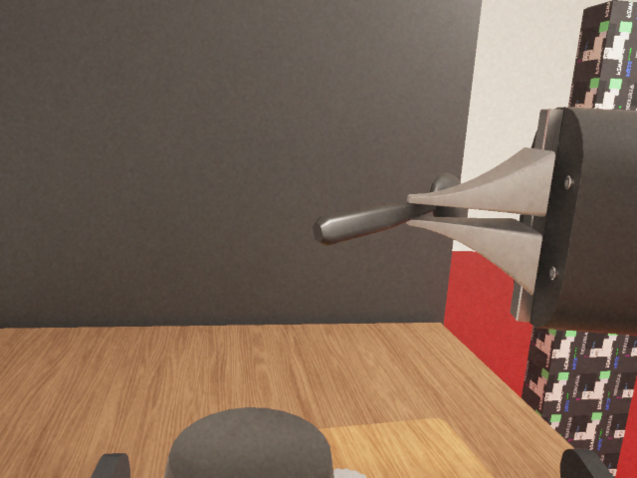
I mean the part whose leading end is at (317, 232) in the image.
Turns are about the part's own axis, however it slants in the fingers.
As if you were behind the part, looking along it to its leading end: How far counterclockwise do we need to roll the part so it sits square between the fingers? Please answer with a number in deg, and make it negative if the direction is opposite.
+19
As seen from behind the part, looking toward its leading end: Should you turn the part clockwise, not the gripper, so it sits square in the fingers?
no
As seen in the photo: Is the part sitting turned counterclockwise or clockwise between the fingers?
counterclockwise
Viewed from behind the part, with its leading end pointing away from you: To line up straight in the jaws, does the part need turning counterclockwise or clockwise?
counterclockwise
